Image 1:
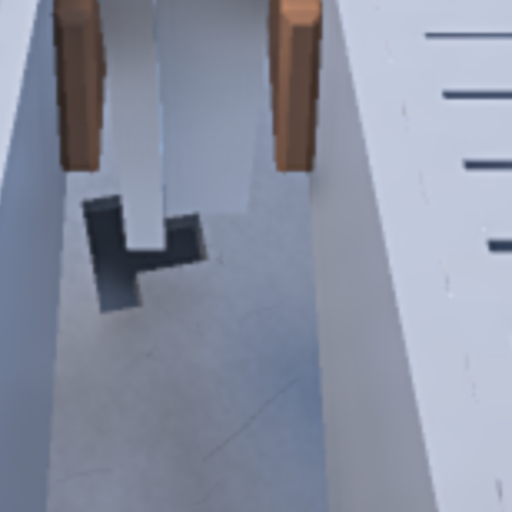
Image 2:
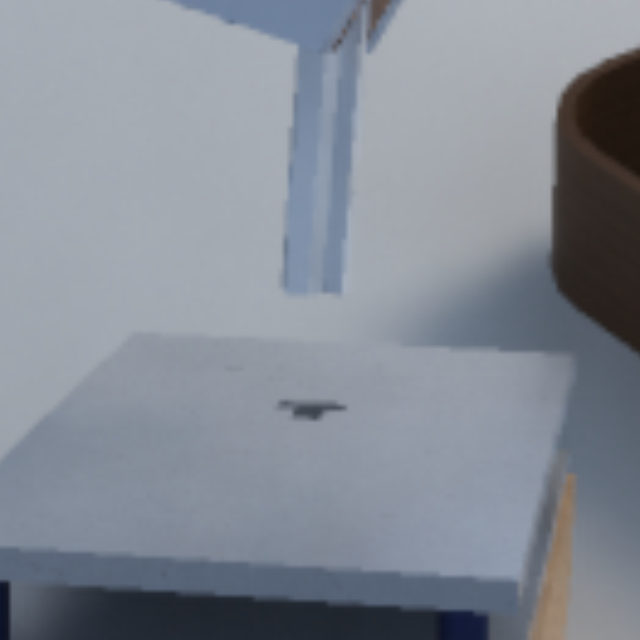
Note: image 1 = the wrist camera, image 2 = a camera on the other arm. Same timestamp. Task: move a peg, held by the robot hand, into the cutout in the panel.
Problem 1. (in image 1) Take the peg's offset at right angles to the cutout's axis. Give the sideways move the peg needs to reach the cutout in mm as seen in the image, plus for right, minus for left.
-1.6 mm
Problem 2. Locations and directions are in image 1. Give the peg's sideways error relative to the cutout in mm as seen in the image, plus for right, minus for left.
+1.6 mm
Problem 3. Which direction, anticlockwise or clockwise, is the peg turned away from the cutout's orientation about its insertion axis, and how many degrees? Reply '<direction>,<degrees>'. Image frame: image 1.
clockwise,11
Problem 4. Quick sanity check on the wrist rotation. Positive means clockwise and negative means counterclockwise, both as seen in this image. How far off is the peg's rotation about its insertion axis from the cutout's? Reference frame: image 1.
11°
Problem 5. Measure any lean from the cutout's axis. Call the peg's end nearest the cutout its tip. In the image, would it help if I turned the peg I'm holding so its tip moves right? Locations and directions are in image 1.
No
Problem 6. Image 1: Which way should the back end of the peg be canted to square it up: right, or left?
It should be canted right.
